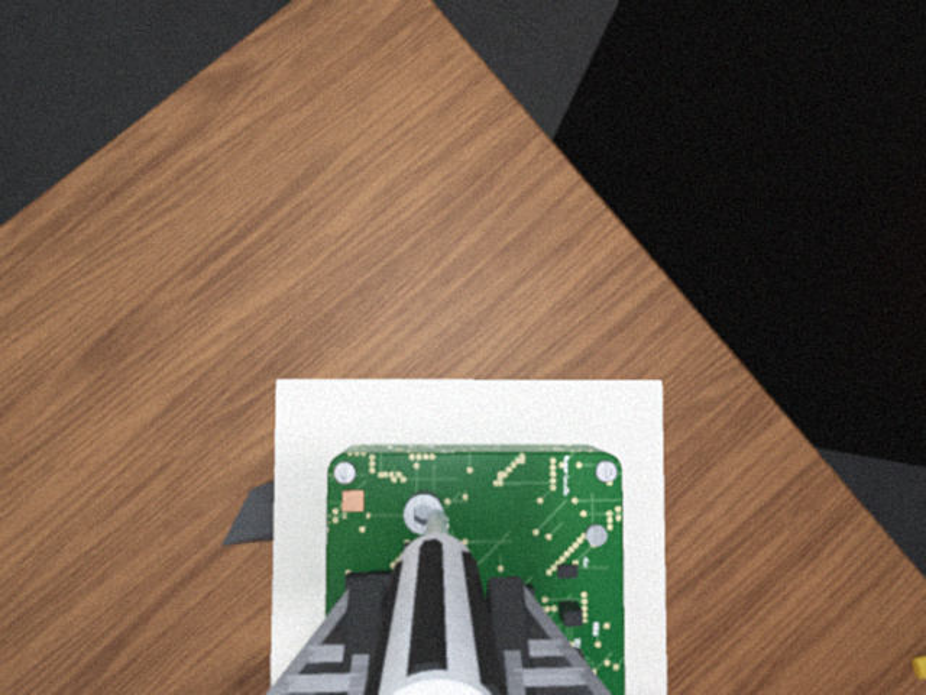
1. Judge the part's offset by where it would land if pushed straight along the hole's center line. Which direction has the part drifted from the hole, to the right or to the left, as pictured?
It has drifted to the right.
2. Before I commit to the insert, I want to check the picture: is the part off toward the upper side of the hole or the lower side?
It's off toward the lower side in the picture.
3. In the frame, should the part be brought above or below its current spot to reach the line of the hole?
Above
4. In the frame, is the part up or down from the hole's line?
It's down from the line in the frame.
